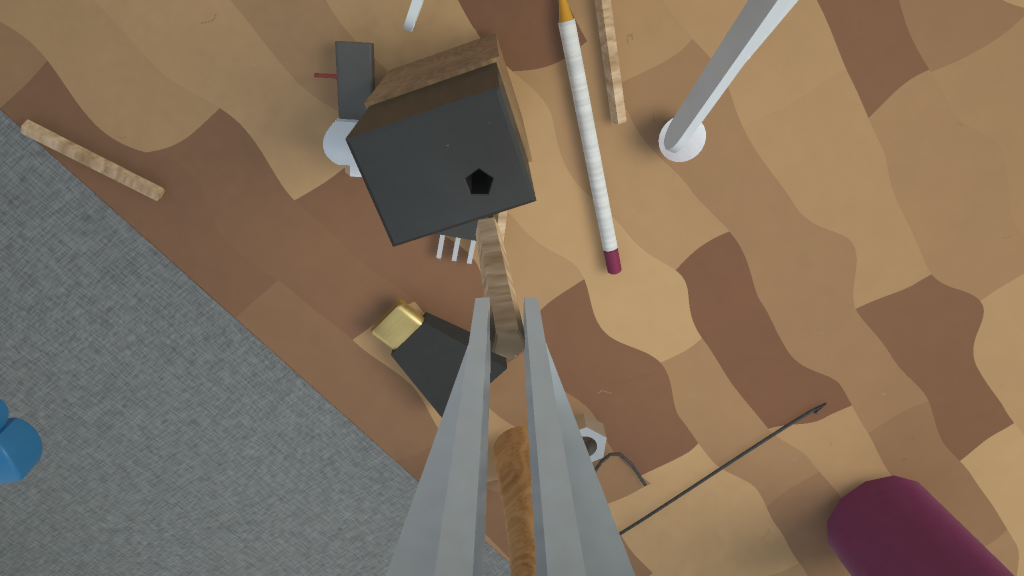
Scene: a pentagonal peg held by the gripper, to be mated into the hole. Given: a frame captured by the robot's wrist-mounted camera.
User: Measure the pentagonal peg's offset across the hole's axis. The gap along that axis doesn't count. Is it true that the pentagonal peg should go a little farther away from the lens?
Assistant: No
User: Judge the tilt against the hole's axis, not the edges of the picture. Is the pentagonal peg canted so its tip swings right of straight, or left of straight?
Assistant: Left
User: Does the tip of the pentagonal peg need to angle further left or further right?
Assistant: Further right
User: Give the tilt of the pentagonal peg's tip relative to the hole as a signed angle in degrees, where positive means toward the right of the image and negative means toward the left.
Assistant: -4°
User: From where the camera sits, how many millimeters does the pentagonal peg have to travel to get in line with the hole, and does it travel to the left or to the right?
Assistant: 2.5 mm, to the left
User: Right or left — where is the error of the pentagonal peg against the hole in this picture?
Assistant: Right
